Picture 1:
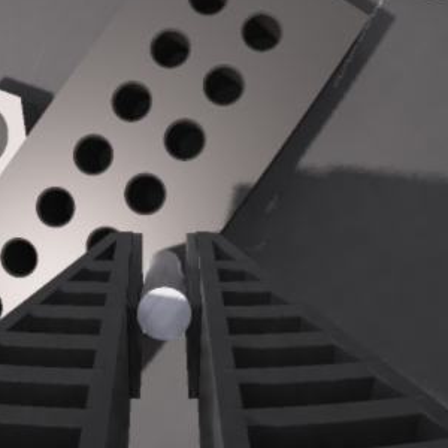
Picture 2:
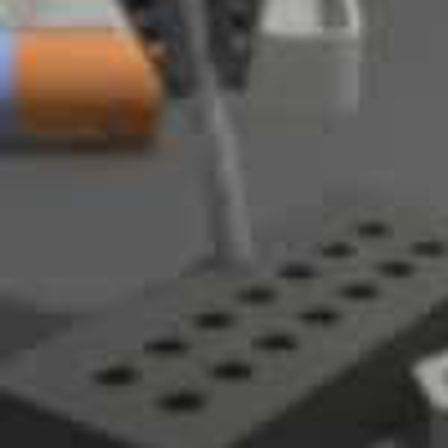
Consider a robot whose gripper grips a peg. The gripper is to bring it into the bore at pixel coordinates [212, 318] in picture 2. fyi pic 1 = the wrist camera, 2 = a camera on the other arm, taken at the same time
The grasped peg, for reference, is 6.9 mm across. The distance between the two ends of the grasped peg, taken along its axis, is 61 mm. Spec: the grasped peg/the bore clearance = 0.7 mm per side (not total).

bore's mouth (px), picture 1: [184, 139]
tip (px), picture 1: [164, 265]
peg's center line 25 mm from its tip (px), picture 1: [164, 279]
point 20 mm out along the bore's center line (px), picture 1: [171, 129]
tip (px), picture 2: [232, 258]
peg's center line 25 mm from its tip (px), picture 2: [215, 144]
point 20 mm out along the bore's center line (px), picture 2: [214, 221]
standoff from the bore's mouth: 1 mm
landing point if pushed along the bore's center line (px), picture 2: [232, 261]
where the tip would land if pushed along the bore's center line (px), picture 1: [164, 265]
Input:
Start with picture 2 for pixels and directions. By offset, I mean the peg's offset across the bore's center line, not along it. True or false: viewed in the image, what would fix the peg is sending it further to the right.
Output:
False
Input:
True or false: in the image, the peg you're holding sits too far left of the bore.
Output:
False
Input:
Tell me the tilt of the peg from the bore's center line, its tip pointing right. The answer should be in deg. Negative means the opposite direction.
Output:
+9.0
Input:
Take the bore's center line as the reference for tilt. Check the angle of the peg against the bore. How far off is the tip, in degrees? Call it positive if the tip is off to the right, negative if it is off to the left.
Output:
+9.0°
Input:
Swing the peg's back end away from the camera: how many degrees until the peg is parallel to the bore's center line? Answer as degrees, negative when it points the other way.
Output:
-0.6
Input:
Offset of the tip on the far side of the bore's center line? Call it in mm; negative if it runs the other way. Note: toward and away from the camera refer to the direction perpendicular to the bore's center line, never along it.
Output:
+28
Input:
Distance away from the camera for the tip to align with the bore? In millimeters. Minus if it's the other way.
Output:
-28
